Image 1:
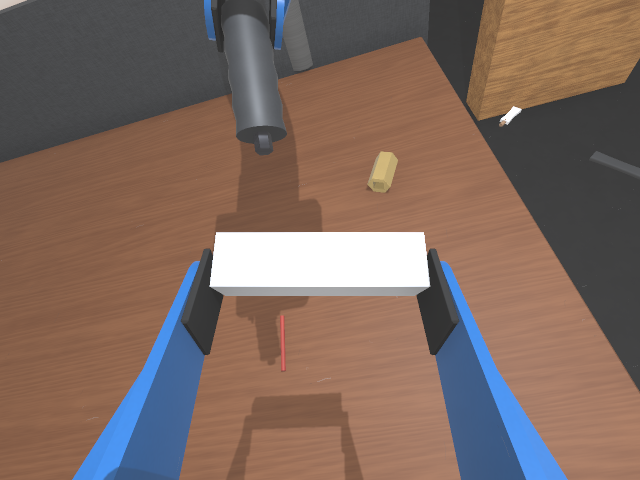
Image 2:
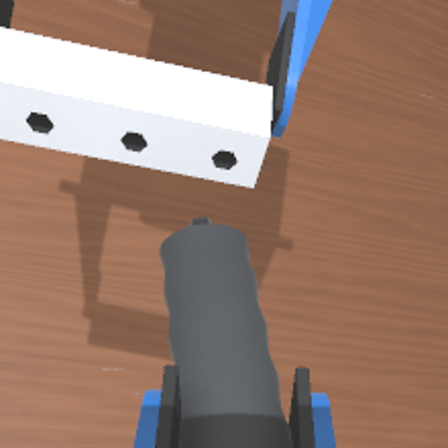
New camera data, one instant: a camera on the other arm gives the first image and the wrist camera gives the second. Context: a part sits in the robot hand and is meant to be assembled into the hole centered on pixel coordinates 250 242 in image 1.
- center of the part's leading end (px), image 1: (264, 151)
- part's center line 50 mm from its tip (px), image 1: (244, 17)
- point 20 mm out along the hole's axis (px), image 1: (254, 187)
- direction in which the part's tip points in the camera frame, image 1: [0.17, 0.97, -0.15]
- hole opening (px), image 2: (224, 160)
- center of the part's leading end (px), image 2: (200, 227)
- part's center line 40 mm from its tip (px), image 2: (229, 404)
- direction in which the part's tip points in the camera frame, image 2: [-0.14, -0.79, 0.60]
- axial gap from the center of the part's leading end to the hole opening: 28 mm
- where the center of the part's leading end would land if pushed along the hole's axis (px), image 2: (212, 124)
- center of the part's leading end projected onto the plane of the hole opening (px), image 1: (258, 232)
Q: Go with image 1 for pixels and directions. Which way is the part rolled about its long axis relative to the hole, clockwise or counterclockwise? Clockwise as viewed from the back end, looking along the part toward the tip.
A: counterclockwise
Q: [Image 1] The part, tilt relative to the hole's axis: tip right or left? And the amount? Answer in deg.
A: right, 11.6°
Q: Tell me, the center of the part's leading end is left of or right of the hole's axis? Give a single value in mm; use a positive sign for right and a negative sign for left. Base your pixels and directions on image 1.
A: 2
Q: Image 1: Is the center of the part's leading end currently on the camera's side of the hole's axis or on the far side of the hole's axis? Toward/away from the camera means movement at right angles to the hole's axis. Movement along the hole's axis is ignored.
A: camera's side
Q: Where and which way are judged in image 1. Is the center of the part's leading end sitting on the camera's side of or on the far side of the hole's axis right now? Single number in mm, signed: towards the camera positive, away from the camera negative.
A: 10
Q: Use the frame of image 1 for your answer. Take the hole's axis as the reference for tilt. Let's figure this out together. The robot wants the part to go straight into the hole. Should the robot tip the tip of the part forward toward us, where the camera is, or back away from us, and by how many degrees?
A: Forward toward us, 8.4 degrees.
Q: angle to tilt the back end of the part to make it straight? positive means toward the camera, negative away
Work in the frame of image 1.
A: -8.4°
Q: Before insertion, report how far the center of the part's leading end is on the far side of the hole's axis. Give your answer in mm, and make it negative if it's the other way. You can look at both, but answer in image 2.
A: -9
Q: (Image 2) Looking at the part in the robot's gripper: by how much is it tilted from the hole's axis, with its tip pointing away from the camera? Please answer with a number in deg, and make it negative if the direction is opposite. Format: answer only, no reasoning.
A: 9.7
